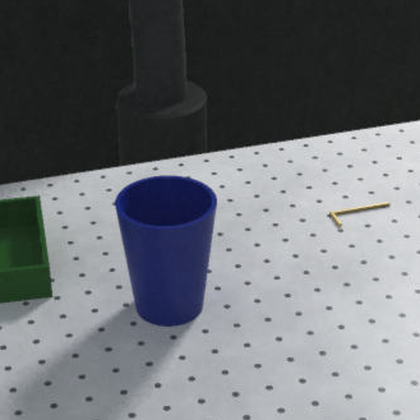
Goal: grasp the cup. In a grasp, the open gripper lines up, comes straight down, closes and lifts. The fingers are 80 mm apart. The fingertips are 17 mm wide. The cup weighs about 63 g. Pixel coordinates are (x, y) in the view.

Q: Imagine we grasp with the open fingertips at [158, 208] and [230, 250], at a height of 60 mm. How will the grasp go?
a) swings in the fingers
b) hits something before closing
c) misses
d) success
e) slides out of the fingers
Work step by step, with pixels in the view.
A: Way in: clear.
The fingers overlap it by 34 mm from their tips.
Width at the pads: 68 mm
Once gripped, the pads press on it about 15° from head-on.
Weight: about 63 g
Center of mass: [167, 257], 27 mm horizontally from the middle of where it's gripped
The pads can hold that.
Answer: d
